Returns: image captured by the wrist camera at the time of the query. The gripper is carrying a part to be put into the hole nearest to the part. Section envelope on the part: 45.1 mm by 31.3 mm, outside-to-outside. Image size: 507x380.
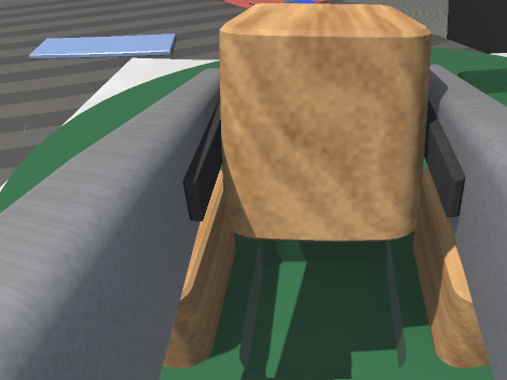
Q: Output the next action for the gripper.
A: Tilt the part's top 2 deg left and 10 deg to the near side, pivoting on its bottom. Shift the part 4.1 mm to the near side. Then push it straight in.

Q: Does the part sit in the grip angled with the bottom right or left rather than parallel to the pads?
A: Left

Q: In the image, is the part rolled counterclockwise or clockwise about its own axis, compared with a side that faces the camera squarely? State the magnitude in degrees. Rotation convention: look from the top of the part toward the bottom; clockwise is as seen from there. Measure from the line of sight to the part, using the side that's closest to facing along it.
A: Counterclockwise, 1 deg

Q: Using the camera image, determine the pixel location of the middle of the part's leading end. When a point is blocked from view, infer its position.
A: (320, 182)

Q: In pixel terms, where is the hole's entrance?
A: (323, 294)

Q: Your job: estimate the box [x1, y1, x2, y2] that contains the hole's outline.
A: [235, 227, 410, 375]

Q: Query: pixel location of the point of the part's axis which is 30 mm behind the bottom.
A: (324, 32)

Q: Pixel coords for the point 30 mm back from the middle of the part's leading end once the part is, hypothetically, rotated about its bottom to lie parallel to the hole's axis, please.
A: (318, 39)

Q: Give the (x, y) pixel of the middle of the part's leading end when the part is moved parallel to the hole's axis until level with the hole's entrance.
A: (322, 281)
